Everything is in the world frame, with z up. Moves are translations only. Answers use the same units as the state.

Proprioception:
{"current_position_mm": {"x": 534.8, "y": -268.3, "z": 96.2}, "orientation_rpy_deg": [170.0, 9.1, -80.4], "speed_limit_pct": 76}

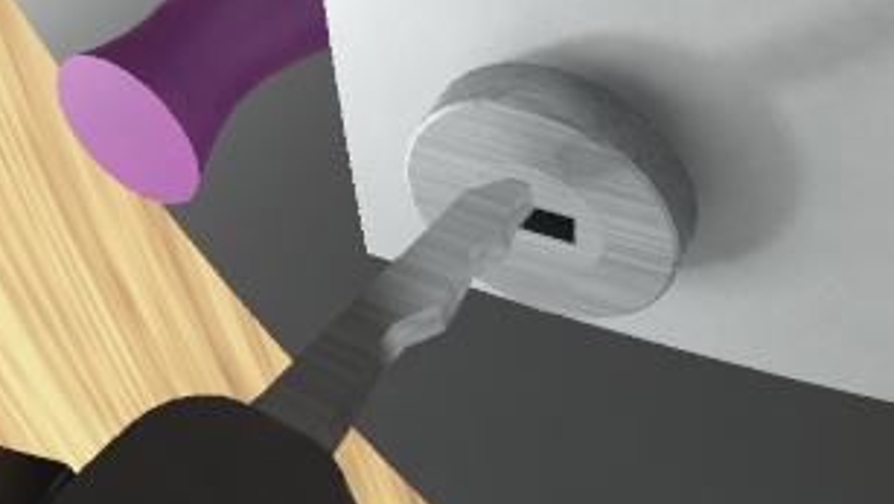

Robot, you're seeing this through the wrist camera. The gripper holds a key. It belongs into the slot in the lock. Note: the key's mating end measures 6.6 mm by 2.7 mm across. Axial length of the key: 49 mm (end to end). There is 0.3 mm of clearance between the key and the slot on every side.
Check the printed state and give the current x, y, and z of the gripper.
{"x": 534.8, "y": -268.3, "z": 96.2}
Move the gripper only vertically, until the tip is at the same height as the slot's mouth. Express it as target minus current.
{"x": 0.0, "y": 0.0, "z": -2.1}
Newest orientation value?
[170.0, 9.1, -80.4]
